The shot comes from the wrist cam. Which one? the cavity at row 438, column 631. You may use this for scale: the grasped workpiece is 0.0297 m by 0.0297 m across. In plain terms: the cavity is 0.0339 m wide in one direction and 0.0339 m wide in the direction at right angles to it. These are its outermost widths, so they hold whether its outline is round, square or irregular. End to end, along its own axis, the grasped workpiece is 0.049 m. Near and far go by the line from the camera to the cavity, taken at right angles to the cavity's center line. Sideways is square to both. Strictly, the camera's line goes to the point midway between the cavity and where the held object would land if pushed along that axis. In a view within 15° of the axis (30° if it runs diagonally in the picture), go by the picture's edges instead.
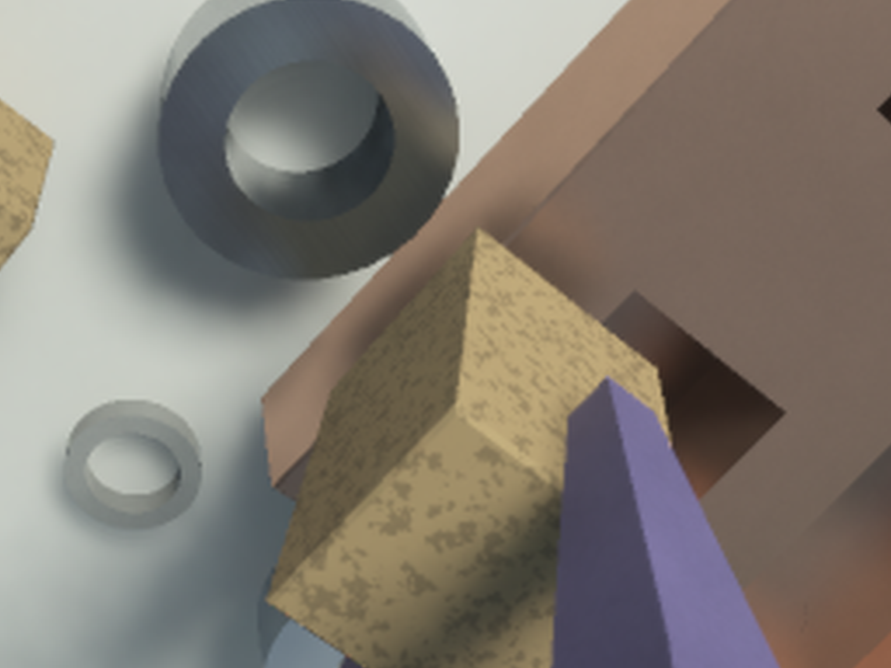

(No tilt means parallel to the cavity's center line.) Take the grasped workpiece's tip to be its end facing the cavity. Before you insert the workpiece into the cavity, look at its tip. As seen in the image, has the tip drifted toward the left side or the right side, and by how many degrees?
The right side, 10 degrees
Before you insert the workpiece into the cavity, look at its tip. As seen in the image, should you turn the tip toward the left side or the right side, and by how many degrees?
The left side, 10 degrees
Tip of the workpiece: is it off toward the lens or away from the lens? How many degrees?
Away from the lens, 10°
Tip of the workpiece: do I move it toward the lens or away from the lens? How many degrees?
Toward the lens, 10°
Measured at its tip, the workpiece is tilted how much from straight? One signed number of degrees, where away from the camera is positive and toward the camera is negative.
+10°
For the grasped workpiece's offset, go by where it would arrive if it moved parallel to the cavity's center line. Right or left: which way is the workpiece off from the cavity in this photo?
It's off to the left.
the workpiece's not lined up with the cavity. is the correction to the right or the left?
to the right
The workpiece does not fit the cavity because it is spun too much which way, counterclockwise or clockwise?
counterclockwise
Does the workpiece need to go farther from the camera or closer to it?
Farther from the camera, by 24.2 mm.
